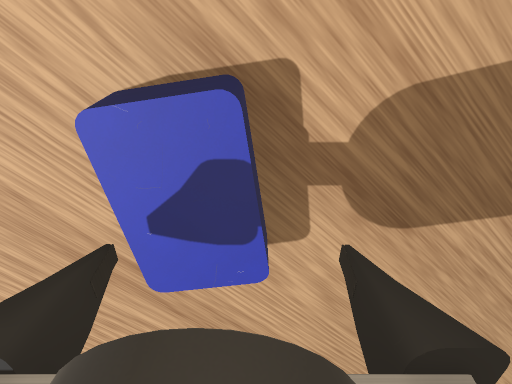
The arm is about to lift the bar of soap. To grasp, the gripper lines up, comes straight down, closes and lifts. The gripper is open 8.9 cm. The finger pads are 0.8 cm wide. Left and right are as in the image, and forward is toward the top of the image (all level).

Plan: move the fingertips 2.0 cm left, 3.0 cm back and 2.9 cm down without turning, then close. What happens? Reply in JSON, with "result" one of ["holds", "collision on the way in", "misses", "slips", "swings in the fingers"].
{"result": "holds"}

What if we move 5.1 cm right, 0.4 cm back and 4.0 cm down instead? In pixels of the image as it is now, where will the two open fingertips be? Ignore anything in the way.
(247, 204) and (419, 205)

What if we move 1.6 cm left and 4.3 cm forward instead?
(34, 152) and (308, 153)

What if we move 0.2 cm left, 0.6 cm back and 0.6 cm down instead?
(120, 253) and (330, 253)
